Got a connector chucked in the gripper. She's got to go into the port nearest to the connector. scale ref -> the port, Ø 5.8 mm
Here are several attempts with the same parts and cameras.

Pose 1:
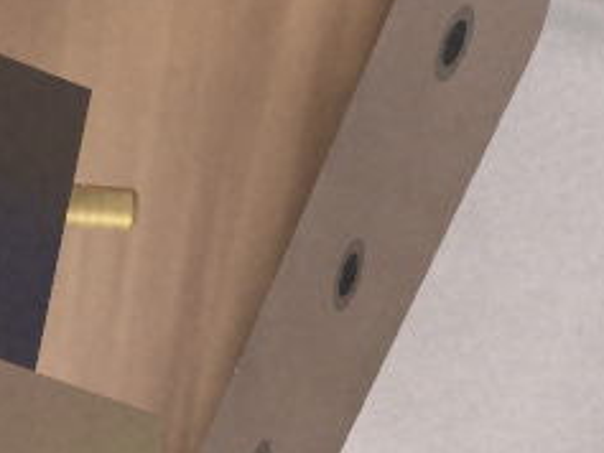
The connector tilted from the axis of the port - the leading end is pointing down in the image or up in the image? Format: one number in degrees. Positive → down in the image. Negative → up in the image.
-13

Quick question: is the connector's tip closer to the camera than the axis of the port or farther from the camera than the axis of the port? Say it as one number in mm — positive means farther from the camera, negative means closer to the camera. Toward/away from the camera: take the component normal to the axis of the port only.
3.7

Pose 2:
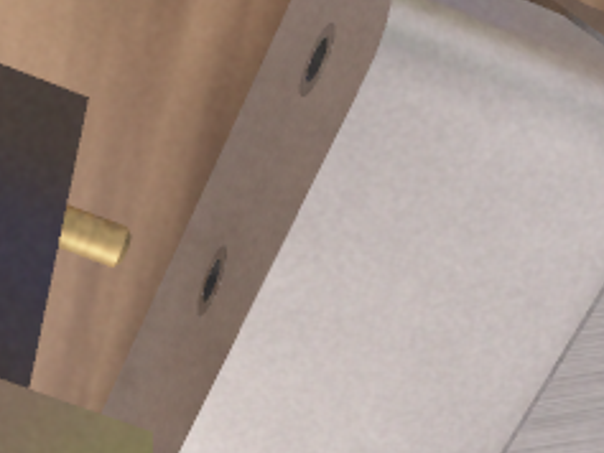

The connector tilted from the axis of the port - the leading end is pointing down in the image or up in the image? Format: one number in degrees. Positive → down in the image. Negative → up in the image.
0

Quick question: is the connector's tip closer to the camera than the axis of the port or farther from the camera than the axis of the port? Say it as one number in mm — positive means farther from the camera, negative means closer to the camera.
0.0

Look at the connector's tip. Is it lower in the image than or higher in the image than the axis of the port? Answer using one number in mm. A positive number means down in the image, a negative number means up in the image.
0.0

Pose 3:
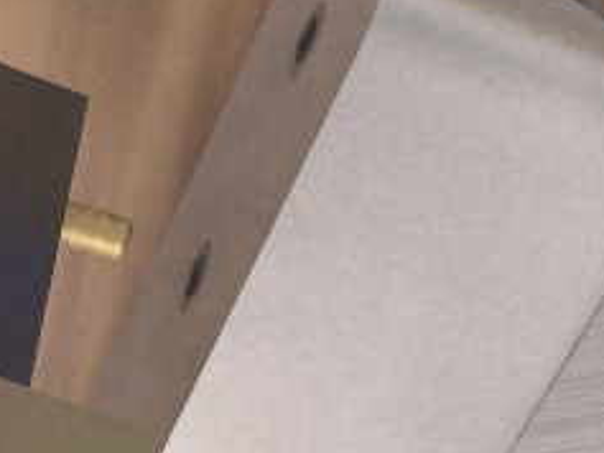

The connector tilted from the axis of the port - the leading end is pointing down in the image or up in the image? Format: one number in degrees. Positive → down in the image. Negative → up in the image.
-3

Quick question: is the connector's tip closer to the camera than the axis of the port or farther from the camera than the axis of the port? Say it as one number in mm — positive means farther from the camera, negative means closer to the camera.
7.3

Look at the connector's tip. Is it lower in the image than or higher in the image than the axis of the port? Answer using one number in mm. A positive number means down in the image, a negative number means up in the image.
-1.2

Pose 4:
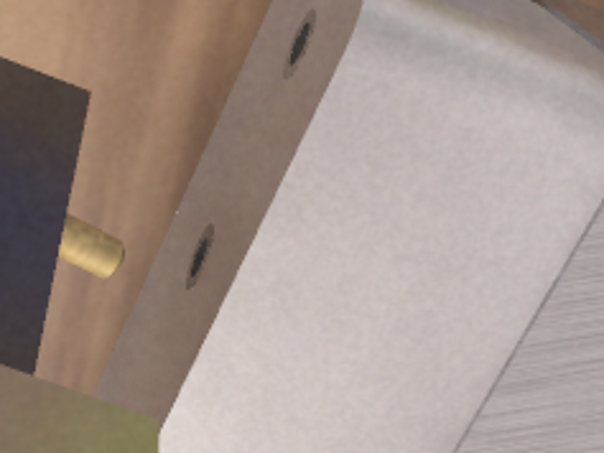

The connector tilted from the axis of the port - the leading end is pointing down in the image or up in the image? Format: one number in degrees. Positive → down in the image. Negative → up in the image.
6

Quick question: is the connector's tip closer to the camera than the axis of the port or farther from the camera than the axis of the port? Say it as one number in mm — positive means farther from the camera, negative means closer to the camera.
-1.5

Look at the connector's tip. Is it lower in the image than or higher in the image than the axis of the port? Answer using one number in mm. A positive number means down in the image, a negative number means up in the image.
4.4

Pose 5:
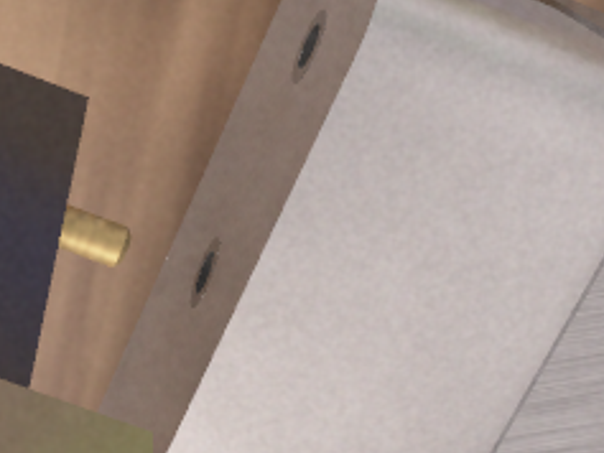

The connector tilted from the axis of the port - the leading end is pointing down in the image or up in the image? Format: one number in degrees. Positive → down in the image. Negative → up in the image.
0

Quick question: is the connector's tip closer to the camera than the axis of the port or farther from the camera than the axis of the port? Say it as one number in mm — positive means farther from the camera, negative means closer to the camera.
0.9

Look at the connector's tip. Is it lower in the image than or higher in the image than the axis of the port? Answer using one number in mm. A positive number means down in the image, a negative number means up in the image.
0.7

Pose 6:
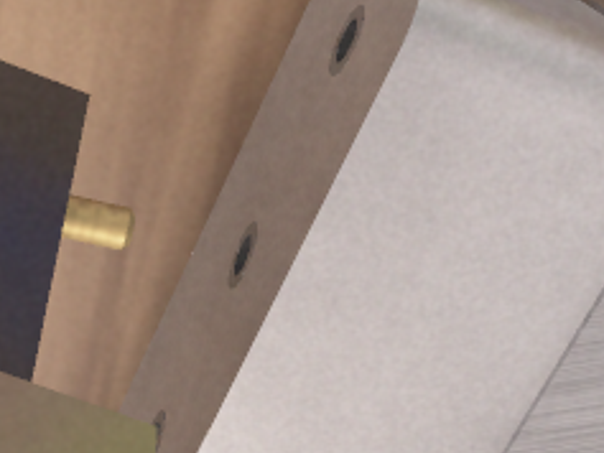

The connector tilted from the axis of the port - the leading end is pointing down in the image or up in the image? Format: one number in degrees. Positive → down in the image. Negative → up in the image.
-8

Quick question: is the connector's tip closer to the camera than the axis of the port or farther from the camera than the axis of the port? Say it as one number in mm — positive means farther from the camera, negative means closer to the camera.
-5.6

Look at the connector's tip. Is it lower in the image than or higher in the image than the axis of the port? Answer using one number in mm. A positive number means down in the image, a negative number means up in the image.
2.0

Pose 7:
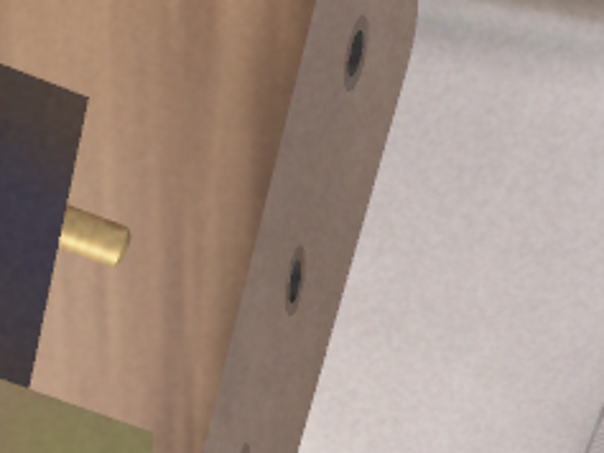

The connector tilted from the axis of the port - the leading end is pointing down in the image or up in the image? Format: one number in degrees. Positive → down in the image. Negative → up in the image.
11

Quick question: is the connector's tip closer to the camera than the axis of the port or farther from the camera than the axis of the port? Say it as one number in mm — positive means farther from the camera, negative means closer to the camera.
-4.0

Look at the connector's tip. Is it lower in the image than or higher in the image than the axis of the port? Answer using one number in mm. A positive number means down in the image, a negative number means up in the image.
-0.6

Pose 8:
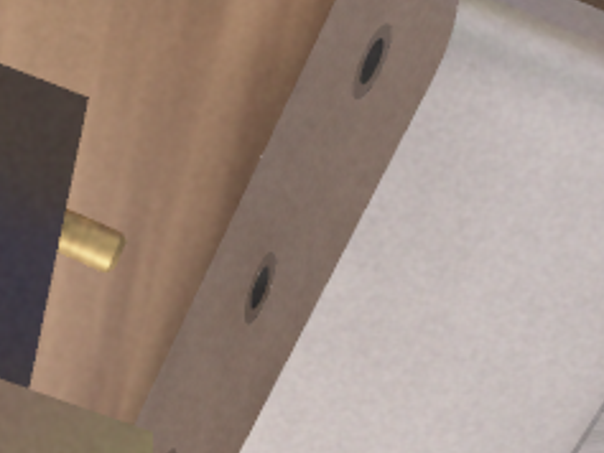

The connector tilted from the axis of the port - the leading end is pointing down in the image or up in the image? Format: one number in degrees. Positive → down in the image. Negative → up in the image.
3

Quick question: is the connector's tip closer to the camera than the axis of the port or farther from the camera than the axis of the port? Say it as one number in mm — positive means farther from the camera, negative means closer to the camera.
2.2

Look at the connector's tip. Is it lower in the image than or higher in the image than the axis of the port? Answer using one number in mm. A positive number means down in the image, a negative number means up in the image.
2.3
